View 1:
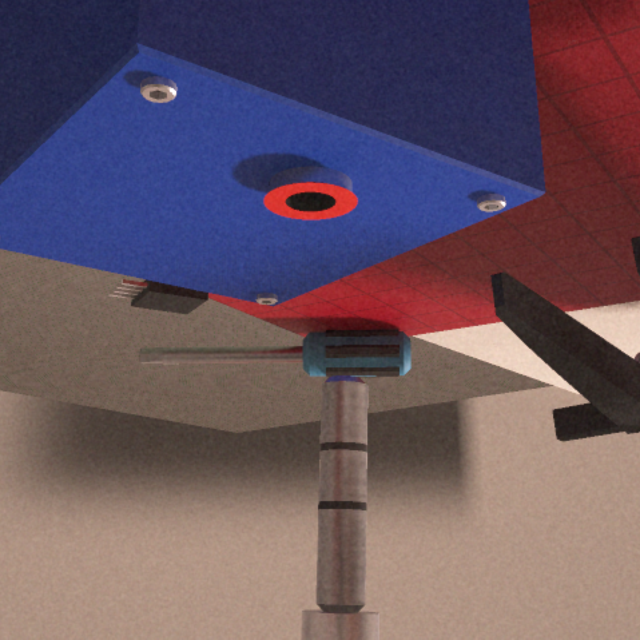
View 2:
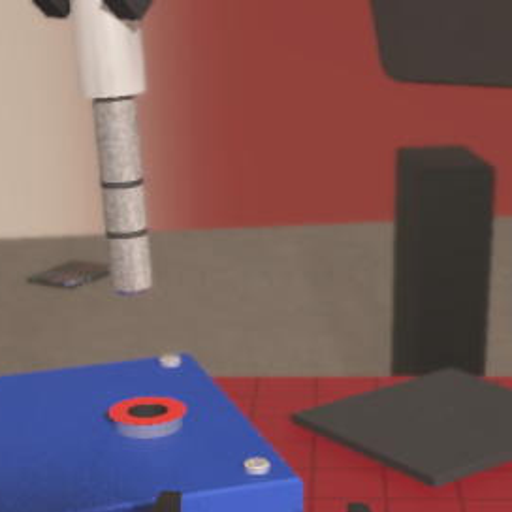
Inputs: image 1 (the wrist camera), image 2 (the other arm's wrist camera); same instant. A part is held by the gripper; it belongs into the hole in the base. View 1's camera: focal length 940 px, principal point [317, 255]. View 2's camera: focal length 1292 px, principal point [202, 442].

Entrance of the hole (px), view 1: [310, 201]
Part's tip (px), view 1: [344, 378]
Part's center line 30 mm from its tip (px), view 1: [340, 611]
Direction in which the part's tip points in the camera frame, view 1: [0.03, -0.95, 0.31]
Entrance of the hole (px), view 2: [147, 410]
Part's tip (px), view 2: [132, 291]
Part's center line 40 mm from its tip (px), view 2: [105, 20]
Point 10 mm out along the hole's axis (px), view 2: [144, 353]
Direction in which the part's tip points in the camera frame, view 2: [0.07, 0.92, 0.39]
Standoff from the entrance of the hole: 23.1 mm
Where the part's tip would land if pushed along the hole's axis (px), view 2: [140, 430]
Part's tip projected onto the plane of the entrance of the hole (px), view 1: [343, 222]

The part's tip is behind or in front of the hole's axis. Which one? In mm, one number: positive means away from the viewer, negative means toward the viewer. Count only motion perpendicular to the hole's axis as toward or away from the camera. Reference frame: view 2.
-8.8

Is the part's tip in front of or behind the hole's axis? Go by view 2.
In front

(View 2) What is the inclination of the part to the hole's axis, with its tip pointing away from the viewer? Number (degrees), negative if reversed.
0

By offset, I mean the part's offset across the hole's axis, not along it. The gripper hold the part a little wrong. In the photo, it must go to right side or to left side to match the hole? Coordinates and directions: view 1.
Left side

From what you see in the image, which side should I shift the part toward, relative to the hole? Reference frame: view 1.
The left

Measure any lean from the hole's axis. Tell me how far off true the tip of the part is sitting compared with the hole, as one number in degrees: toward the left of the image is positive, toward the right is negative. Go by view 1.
-2°
